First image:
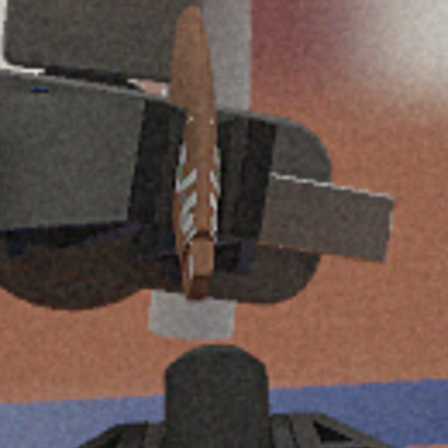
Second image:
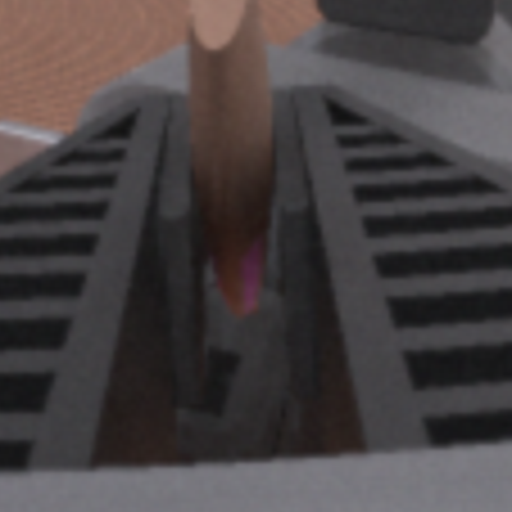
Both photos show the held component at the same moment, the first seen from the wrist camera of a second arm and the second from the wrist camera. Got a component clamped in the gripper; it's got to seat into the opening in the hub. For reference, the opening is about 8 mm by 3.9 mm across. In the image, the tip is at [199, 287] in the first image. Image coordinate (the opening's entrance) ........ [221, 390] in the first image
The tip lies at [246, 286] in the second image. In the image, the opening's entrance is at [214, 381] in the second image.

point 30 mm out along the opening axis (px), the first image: [214, 196]
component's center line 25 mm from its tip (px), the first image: [192, 148]
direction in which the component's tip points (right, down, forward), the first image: [0.07, 0.83, -0.56]
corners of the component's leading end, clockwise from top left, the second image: [237, 261], [259, 262], [255, 311], [232, 310]
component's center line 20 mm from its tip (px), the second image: [237, 193]
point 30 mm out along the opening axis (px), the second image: [199, 227]
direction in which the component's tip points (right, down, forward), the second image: [0.02, 0.59, 0.81]
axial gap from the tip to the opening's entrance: 0.0116 m
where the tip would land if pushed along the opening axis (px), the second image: [248, 341]
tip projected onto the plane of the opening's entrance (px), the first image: [201, 369]

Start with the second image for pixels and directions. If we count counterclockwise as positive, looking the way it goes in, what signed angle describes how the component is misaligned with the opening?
12°

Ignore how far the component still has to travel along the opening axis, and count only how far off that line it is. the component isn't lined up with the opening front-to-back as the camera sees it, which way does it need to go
forward, toward the camera

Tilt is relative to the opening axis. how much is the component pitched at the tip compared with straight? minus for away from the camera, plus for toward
-6°

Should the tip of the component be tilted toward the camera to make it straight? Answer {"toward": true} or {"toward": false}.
{"toward": true}

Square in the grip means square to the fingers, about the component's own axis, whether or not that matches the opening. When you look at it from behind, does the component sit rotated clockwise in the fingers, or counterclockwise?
clockwise

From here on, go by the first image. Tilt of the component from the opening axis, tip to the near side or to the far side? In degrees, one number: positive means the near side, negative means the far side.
+6

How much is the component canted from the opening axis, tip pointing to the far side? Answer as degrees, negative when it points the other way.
-6
